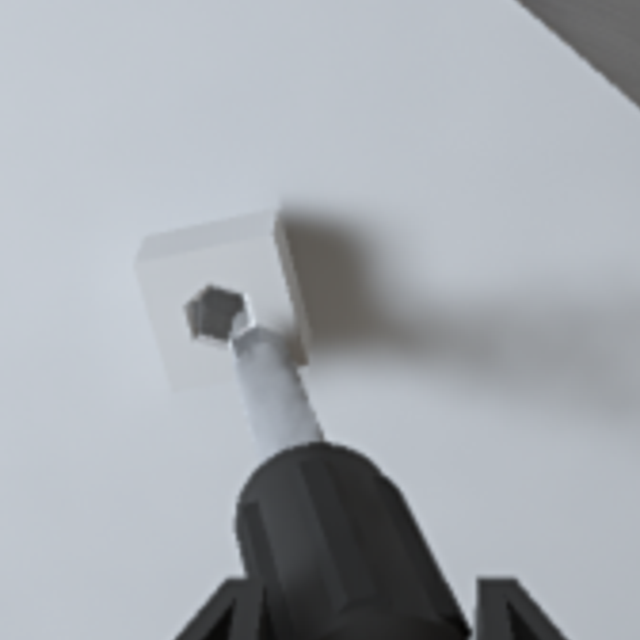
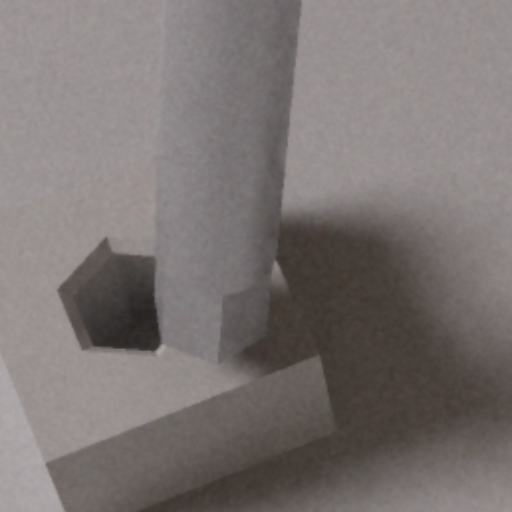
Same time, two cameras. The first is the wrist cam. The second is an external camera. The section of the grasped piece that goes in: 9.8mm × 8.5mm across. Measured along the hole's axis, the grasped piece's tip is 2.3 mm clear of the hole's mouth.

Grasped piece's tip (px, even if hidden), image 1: (257, 351)
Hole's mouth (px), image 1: (220, 317)
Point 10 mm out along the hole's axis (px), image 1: (214, 341)
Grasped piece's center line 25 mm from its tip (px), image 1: (277, 408)
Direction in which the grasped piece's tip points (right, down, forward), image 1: [-0.19, -0.24, 0.95]
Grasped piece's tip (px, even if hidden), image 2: (209, 319)
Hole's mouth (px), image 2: (132, 295)
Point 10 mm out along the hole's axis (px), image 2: (111, 231)
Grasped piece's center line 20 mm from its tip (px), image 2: (220, 165)
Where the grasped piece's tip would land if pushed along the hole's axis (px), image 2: (213, 334)
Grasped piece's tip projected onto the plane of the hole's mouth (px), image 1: (258, 345)
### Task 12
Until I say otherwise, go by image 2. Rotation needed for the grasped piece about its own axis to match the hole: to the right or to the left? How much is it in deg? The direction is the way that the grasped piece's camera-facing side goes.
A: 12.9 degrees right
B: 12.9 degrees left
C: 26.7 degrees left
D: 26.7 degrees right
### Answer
A
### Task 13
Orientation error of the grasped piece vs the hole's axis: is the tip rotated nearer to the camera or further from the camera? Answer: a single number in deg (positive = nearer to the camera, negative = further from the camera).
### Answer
+2.9
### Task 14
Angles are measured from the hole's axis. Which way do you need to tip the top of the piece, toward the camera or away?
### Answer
toward
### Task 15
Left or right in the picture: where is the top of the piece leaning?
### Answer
Right
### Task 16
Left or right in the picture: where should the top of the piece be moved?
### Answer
Left
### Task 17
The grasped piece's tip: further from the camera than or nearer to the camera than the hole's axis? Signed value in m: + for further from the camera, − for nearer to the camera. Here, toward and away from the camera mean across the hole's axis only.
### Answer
-0.0058
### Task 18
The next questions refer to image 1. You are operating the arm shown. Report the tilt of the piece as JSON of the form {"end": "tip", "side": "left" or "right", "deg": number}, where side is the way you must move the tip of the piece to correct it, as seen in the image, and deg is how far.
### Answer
{"end": "tip", "side": "right", "deg": 9.9}
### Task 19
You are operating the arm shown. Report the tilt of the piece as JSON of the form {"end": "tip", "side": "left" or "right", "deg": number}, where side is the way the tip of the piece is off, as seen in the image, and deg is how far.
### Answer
{"end": "tip", "side": "left", "deg": 9.9}
